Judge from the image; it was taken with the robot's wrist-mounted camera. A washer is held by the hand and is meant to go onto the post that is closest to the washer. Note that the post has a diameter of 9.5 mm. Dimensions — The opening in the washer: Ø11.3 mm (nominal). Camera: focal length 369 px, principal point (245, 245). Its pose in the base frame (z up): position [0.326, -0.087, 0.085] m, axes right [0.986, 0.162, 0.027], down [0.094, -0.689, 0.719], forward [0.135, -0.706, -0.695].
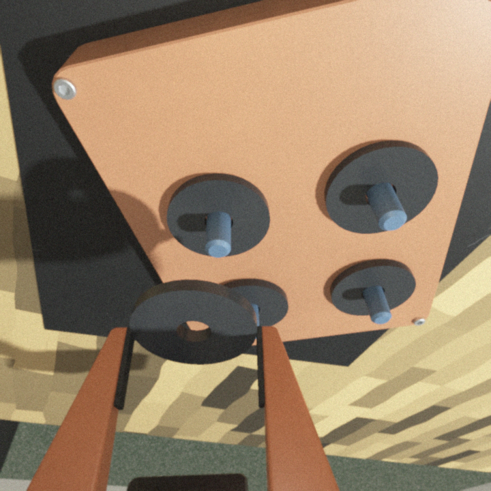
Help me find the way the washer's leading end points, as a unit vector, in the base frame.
[0.04, -0.06, -1.00]
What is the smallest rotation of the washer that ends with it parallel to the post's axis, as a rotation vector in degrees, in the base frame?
[3, 2, 0]
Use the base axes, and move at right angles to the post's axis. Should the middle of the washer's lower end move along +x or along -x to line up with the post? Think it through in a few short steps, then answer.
Move right ≈ 6.3 mm, along [1.00, 0.05, 0.00]
Move to the far side ≈ -7.3 mm, along [0.05, -1.00, 0.00]
x: 6.3 × 1.0 + -7.3 × 0.05 = 5.9 mm
=> +x
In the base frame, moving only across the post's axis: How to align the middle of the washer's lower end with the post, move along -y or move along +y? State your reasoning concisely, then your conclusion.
Move right ≈ 6.3 mm, along [1.00, 0.05, 0.00]
Move to the far side ≈ -7.3 mm, along [0.05, -1.00, 0.00]
y: 6.3 × 0.05 + -7.3 × -1.0 = 7.6 mm
=> +y
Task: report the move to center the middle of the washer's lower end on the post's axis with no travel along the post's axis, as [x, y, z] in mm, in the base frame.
[5.9, 7.7, 0.0]
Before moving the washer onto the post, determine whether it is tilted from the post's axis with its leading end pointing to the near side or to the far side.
Far side
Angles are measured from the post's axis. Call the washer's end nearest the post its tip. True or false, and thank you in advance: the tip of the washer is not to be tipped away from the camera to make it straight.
True
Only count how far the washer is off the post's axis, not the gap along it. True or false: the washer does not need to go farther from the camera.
True
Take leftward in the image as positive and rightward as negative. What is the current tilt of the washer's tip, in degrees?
-2°
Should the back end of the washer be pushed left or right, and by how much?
Right, 2°
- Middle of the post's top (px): (217, 251)
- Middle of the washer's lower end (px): (195, 320)
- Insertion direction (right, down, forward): [-0.03, -0.72, 0.69]
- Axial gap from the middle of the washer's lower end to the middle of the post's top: 24.7 mm
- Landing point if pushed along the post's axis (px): (199, 263)
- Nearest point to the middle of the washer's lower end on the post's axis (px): (215, 308)
